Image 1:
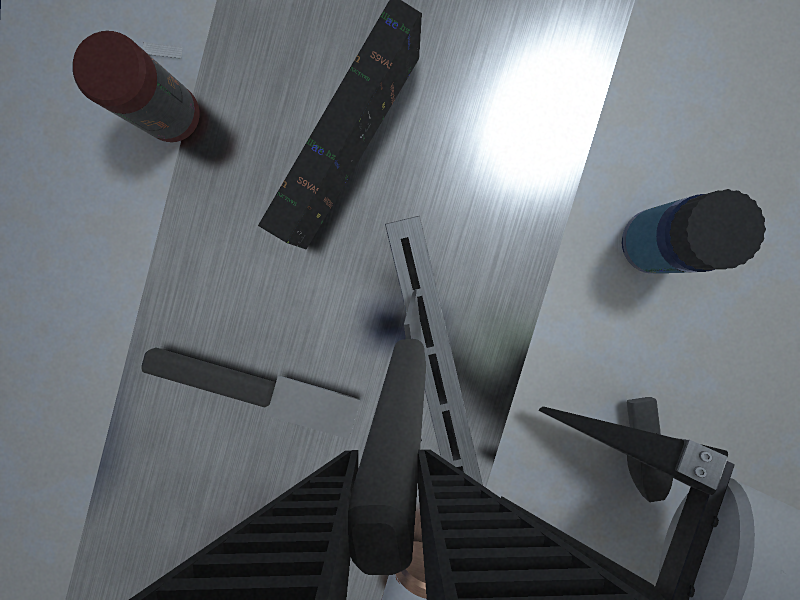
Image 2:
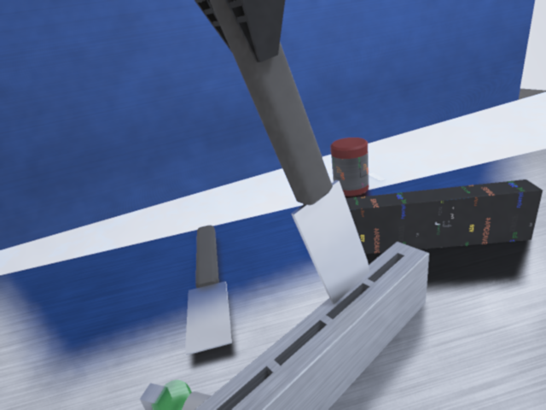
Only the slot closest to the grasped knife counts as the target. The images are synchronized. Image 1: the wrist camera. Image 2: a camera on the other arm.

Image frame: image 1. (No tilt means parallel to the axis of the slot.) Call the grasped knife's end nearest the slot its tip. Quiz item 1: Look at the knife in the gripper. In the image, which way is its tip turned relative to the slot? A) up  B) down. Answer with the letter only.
A
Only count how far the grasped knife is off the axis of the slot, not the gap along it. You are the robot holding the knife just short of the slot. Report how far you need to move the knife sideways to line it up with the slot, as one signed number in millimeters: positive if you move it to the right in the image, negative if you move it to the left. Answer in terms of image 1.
+3.7 mm
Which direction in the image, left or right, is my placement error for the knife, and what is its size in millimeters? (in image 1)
Left, 3.7 mm
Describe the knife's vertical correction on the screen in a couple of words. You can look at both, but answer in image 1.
Move it down
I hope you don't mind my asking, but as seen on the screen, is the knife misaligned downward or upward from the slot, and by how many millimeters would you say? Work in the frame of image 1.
Upward, 5.2 mm
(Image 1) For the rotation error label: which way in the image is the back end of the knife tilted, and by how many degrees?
Left, 5°
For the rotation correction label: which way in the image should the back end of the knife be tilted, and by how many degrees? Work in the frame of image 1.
Right, 5°
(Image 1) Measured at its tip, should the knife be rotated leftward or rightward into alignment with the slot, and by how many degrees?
Leftward, 5°
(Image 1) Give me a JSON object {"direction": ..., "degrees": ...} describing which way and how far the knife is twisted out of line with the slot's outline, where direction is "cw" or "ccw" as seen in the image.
{"direction": "cw", "degrees": 7}
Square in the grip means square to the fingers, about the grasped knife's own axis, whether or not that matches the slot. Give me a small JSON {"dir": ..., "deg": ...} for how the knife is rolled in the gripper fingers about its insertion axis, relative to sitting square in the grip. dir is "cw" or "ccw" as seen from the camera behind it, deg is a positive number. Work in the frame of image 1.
{"dir": "ccw", "deg": 8}
